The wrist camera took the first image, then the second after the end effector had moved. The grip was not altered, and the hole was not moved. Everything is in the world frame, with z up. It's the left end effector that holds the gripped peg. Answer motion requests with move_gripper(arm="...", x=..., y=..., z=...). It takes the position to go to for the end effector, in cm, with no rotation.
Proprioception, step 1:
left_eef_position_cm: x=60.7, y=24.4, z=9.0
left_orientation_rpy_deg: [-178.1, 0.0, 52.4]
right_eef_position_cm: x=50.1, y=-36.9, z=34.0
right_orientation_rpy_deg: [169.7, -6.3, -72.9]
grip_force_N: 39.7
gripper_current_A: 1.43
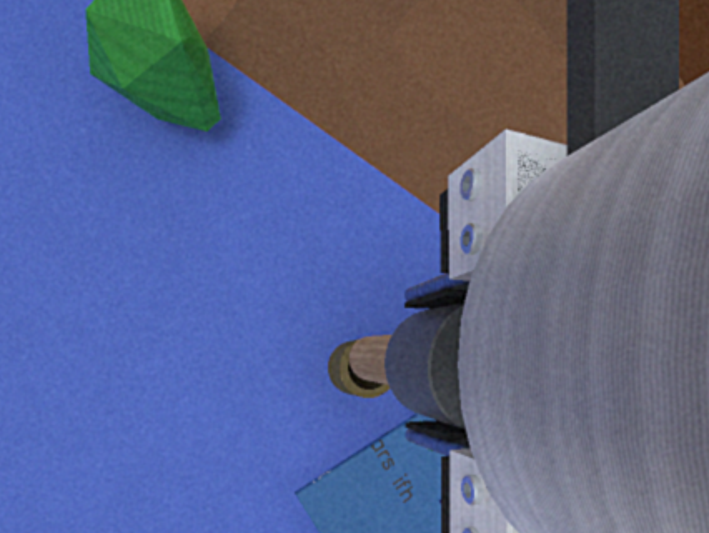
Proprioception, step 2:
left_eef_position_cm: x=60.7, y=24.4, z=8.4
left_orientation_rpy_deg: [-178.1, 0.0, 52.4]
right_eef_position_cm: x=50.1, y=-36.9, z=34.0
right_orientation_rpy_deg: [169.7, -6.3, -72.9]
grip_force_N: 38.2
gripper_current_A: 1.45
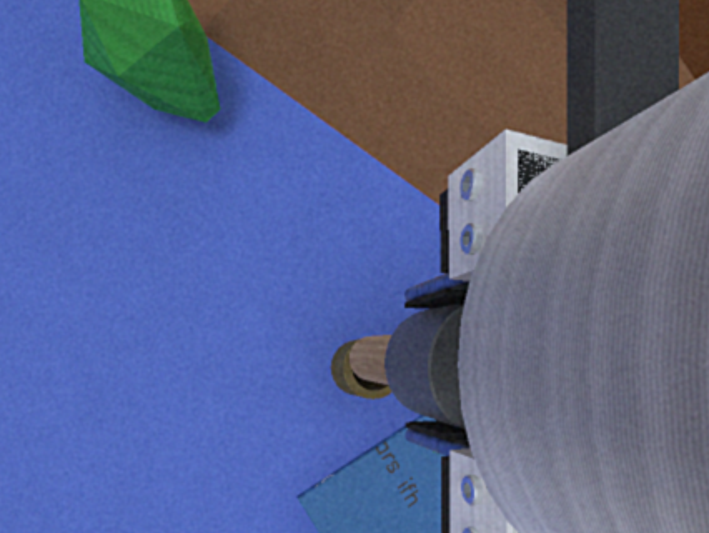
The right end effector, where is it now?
x=50.1, y=-36.9, z=34.0

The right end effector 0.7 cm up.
move_gripper(arm="right", x=50.1, y=-36.9, z=34.7)
